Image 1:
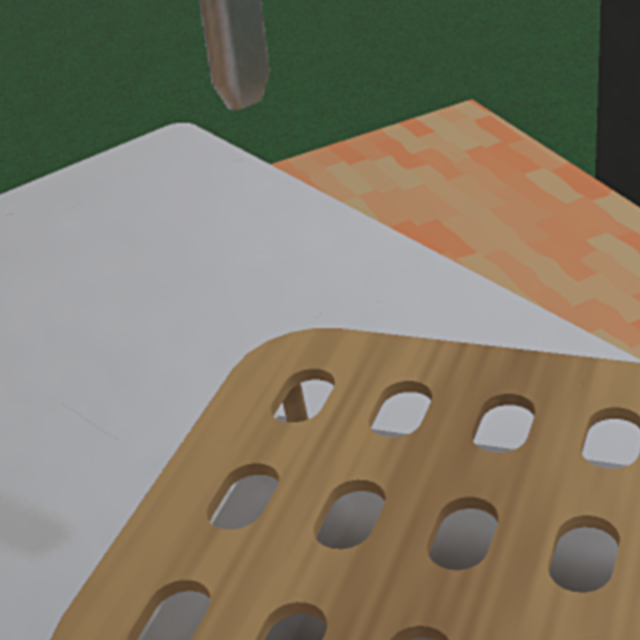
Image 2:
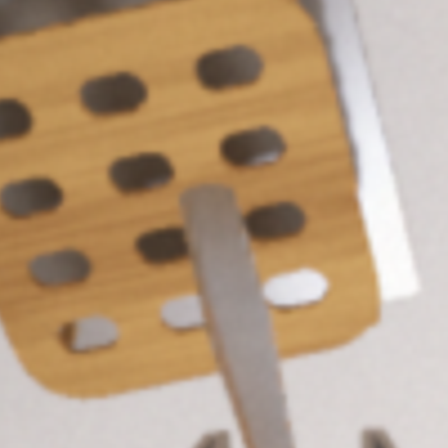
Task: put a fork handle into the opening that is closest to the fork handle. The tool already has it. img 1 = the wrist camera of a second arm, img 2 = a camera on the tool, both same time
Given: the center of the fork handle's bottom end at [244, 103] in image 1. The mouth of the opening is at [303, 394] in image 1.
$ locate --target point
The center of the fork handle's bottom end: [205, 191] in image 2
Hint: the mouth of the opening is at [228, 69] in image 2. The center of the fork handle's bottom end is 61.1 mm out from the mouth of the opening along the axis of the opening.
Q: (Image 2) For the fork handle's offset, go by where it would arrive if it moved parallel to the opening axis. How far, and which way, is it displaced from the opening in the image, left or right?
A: 1.4 mm left
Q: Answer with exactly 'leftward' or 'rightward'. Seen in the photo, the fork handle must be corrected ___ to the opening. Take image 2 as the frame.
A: rightward
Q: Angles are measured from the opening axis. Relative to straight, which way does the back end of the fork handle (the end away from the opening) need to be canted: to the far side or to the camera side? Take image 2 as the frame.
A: Far side
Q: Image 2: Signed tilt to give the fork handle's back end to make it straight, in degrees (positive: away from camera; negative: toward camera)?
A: +5°
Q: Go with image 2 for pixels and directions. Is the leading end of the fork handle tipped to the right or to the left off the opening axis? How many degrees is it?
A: Left, 8°
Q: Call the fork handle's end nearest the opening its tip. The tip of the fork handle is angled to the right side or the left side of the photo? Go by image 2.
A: It is angled to the left side.
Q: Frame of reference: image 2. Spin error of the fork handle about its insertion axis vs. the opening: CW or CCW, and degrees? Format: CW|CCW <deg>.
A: CW 11
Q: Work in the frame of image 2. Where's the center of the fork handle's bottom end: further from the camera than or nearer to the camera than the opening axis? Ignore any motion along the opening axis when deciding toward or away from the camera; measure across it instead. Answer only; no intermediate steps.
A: Further
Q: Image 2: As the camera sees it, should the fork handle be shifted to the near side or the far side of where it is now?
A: the near side
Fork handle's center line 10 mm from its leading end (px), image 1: [235, 35]
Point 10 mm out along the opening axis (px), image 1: [294, 354]
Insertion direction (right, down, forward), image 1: [0.09, 0.74, 0.67]
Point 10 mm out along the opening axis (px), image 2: [226, 85]
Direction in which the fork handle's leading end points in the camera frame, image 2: [-0.22, -0.57, 0.79]
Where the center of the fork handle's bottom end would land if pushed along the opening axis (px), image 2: [221, 79]
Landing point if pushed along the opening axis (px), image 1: [307, 403]
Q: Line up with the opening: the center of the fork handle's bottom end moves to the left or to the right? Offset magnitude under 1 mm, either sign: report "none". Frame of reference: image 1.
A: none
